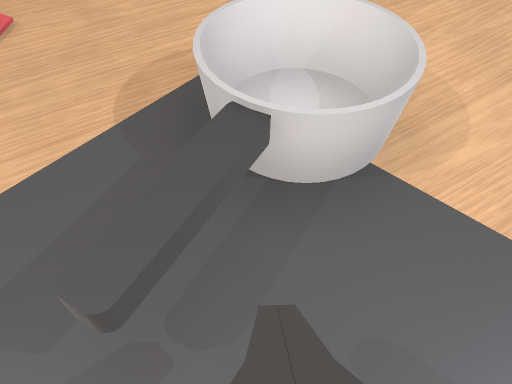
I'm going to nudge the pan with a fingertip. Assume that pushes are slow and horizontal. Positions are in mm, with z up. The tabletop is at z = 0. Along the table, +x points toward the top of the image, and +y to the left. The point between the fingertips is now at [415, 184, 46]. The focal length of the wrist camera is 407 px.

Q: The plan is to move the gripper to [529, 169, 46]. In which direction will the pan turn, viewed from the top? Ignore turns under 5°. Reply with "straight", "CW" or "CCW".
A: straight

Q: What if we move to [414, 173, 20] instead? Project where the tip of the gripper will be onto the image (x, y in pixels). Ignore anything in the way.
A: [306, 352]

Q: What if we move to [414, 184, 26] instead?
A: [273, 345]

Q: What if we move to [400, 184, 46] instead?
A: [278, 371]

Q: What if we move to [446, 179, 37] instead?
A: [287, 245]

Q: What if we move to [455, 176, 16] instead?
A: [290, 254]

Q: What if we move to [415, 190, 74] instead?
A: [257, 271]
